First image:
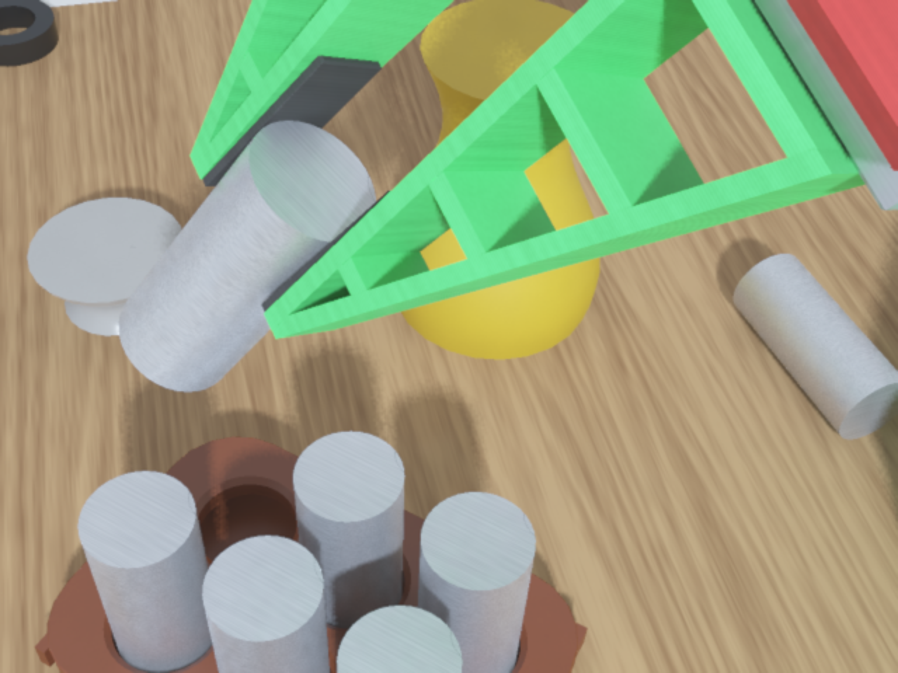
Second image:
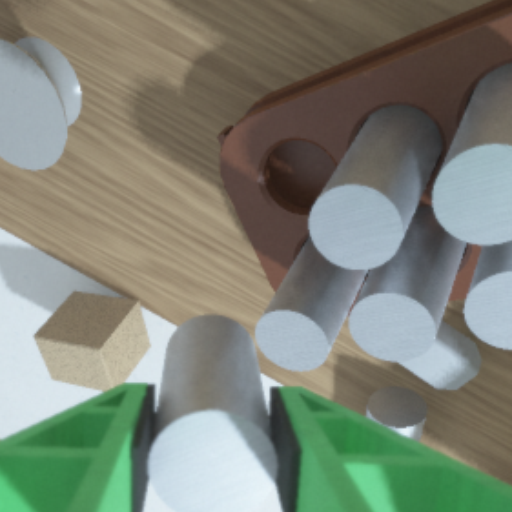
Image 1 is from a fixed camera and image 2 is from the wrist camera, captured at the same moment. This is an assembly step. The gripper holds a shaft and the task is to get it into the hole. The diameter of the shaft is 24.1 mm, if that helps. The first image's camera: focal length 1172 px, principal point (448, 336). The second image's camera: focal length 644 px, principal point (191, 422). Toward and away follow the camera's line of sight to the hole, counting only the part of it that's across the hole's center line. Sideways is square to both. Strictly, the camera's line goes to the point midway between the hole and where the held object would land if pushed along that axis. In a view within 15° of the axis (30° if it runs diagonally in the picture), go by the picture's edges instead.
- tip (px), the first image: (177, 337)
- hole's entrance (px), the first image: (245, 522)
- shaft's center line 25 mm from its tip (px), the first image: (231, 274)
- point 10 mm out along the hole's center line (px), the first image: (242, 499)
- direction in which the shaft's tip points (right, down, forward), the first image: [-0.56, 0.46, 0.68]
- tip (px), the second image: (210, 358)
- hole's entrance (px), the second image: (298, 181)
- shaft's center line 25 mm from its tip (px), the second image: (211, 398)
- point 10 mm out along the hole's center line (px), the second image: (288, 196)
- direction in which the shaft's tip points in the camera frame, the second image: [0.02, -0.46, 0.89]
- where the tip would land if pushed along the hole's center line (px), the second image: (305, 209)
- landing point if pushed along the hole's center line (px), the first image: (217, 547)
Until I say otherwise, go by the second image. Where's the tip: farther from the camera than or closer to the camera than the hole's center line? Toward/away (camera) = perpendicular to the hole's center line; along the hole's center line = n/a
farther
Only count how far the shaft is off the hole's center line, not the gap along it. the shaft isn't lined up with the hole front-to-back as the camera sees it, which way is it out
back, away from the camera
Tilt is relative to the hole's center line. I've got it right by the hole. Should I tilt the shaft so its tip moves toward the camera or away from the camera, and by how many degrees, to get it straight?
Tip toward the camera, 31°
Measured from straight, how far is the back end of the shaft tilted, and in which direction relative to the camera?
31°, toward the camera
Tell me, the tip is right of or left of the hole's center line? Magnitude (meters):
0.0068 m right
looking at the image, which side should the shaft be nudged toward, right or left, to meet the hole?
left
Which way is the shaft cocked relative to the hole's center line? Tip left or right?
left
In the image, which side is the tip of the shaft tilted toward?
Left
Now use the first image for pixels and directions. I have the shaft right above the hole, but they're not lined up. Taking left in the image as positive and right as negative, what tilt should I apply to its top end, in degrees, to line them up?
29°
